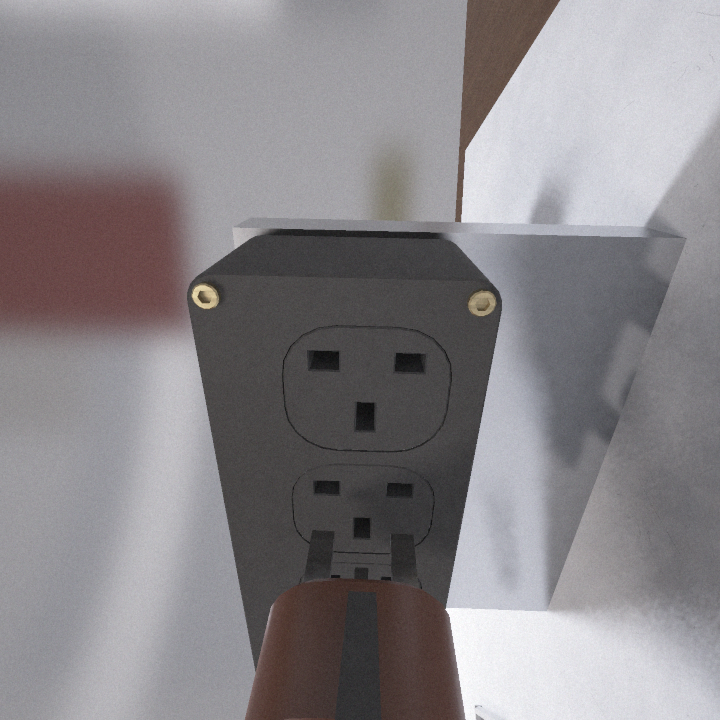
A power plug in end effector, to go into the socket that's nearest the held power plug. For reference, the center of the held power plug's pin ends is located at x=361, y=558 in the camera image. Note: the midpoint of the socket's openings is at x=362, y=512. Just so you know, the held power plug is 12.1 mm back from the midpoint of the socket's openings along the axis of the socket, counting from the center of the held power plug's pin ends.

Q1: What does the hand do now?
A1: Shift the power plug 5.6 mm closer to the camera. Then guide it straight in.
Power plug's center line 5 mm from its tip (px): x=361, y=574
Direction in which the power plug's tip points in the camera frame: [0.04, -0.45, 0.89]
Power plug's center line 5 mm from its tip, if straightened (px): x=361, y=574
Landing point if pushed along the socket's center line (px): x=362, y=524
